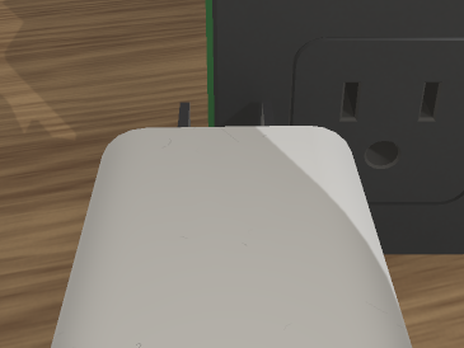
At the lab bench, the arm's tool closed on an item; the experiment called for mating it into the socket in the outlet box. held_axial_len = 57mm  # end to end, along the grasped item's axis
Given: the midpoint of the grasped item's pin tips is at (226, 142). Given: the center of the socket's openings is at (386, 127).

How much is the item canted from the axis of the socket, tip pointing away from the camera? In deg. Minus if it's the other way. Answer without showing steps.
+2
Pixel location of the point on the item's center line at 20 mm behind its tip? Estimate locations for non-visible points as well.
(227, 244)
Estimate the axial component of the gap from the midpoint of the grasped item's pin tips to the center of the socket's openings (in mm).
1.9
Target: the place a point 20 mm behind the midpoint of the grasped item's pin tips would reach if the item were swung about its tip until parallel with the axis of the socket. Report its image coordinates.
(224, 248)
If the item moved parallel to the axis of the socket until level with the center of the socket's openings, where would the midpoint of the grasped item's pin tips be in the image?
(226, 134)
